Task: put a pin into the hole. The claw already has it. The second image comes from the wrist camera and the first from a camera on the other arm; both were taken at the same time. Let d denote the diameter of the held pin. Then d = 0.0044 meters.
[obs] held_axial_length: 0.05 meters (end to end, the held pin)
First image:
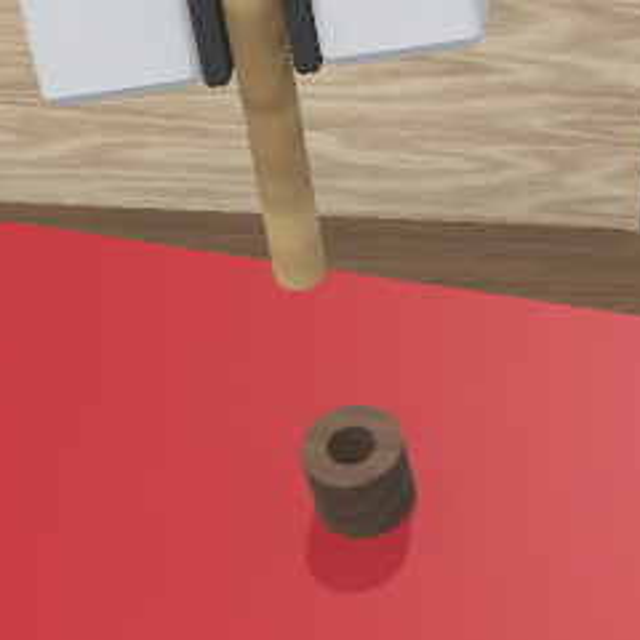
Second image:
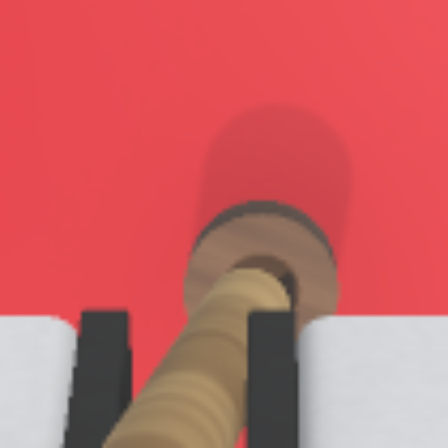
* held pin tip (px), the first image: [300, 273]
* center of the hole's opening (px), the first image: [351, 444]
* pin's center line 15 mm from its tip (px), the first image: [277, 141]
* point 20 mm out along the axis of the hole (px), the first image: [311, 301]
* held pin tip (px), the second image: [248, 309]
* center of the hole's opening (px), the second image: [261, 291]
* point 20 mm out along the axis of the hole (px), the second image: [257, 344]
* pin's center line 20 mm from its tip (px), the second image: [209, 380]
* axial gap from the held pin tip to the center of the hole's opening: 26.8 mm
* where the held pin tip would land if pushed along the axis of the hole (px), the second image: [254, 244]
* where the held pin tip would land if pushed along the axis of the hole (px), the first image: [355, 469]
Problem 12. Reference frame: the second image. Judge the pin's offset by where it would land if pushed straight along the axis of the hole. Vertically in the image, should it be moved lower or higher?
Lower
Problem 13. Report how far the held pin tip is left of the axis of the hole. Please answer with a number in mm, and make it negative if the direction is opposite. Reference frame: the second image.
+0.4
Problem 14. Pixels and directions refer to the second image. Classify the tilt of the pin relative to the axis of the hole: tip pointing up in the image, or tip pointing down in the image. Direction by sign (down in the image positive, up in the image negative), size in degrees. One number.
-0.1
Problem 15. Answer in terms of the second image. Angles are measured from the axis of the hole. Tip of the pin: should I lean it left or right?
Left.
